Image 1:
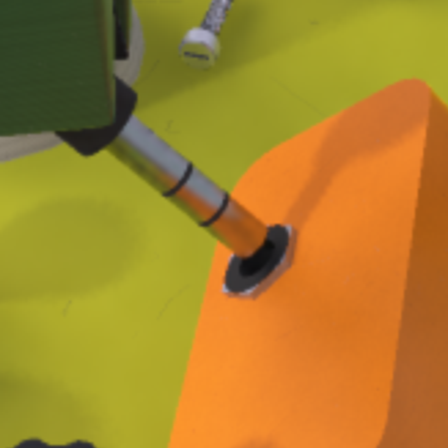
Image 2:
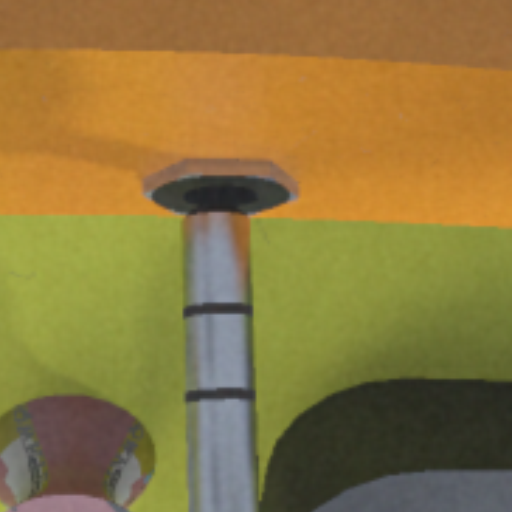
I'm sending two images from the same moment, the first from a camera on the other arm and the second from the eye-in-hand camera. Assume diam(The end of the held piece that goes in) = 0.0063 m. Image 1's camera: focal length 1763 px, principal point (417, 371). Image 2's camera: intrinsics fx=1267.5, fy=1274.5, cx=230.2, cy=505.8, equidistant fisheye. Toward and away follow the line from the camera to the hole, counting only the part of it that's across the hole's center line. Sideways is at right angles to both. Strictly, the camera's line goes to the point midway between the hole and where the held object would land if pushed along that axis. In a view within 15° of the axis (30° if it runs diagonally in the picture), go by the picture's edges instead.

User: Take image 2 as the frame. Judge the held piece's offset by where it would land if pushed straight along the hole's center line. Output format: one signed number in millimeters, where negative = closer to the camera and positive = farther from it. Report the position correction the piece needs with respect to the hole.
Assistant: 1.5
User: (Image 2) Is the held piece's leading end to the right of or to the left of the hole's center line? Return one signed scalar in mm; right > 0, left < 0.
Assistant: -0.6
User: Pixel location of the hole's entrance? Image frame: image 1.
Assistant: (256, 258)
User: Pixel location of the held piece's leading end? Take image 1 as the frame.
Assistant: (256, 244)
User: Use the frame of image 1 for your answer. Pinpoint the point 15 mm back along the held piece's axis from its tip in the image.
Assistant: (184, 185)
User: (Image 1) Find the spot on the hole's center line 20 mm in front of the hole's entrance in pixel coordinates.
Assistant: (164, 175)
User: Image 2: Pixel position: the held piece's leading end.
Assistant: (215, 210)
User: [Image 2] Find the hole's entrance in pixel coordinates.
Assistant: (220, 196)
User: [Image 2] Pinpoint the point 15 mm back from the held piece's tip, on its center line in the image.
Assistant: (220, 374)
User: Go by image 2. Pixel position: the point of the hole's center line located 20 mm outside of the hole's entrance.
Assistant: (223, 411)
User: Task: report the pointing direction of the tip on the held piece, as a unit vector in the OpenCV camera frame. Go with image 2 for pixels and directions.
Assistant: [-0.03, -1.00, 0.01]
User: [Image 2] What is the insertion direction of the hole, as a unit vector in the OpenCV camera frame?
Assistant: [-0.01, -1.00, 0.05]
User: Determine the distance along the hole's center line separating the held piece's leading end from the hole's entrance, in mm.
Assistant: 1.8
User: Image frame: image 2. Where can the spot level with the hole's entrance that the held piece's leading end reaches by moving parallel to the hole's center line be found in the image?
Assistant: (214, 191)
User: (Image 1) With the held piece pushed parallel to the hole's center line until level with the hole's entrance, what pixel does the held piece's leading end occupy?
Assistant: (264, 251)
